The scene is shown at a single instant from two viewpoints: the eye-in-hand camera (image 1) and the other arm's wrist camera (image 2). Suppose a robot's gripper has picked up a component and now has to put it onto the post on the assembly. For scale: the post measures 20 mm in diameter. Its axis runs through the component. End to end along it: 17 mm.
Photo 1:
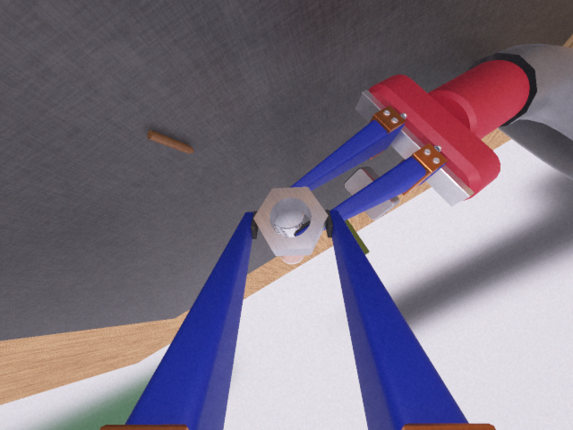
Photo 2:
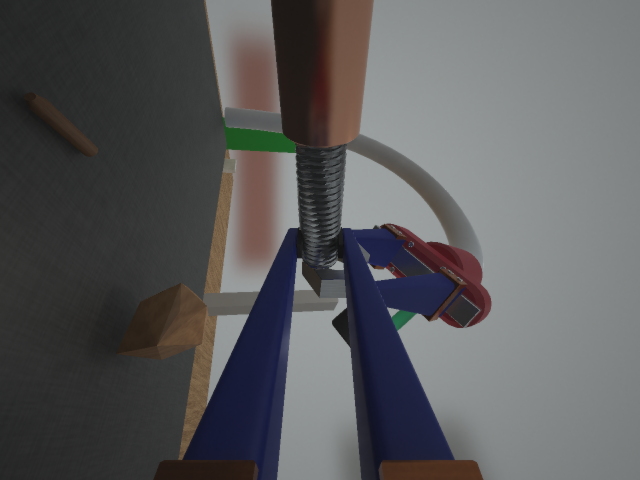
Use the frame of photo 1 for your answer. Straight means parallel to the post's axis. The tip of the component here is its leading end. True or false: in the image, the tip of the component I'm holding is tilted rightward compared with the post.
True

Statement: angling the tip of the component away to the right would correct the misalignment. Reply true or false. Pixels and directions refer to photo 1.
false

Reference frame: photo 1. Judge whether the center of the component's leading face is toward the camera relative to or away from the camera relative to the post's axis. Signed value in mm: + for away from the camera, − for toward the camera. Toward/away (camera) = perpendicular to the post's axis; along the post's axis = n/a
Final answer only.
-9.2

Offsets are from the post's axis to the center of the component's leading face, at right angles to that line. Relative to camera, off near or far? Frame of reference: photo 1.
Near

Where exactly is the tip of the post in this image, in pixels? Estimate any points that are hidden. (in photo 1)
[287, 212]

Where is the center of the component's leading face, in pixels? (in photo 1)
[292, 226]

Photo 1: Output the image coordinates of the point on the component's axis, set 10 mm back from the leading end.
[291, 221]

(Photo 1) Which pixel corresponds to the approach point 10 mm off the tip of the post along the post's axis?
[286, 206]

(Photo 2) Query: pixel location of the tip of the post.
[319, 255]

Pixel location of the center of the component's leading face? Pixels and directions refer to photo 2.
[336, 254]

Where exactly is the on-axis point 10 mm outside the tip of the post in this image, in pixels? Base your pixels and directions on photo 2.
[319, 267]

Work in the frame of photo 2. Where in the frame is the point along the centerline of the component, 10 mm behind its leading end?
[334, 266]

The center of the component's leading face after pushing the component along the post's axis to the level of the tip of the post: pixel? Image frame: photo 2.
[336, 252]

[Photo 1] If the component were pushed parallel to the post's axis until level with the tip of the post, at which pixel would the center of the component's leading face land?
[292, 227]
